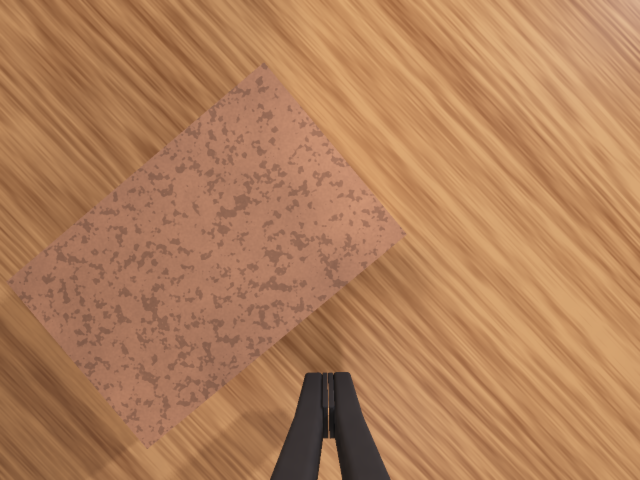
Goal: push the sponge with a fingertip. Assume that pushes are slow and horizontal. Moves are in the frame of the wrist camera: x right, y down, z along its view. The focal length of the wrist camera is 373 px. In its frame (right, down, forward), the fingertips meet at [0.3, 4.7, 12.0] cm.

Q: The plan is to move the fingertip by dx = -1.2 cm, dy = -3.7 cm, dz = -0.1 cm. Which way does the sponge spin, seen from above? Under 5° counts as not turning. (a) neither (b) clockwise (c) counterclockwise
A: c

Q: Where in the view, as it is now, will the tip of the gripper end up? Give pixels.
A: [291, 271]

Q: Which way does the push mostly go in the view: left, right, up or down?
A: up

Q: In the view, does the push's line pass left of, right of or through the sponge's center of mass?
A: Right of it
